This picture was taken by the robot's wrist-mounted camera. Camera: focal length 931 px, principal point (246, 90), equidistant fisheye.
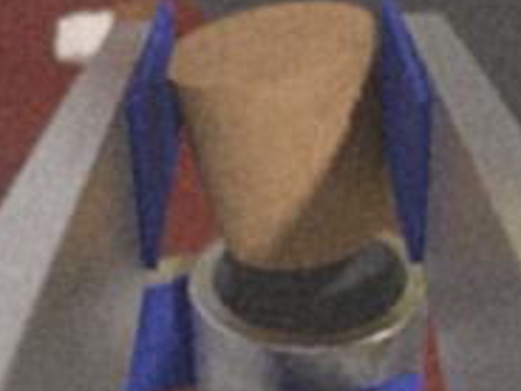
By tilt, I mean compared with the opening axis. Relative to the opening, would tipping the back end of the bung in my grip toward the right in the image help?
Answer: Yes
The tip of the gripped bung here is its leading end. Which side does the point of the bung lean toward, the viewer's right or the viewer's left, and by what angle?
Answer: The viewer's right, 10°
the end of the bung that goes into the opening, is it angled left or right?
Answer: right
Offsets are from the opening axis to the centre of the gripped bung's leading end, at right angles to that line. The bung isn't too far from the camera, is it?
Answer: Yes, it is.
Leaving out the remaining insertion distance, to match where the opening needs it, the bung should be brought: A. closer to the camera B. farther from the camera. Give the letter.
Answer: A
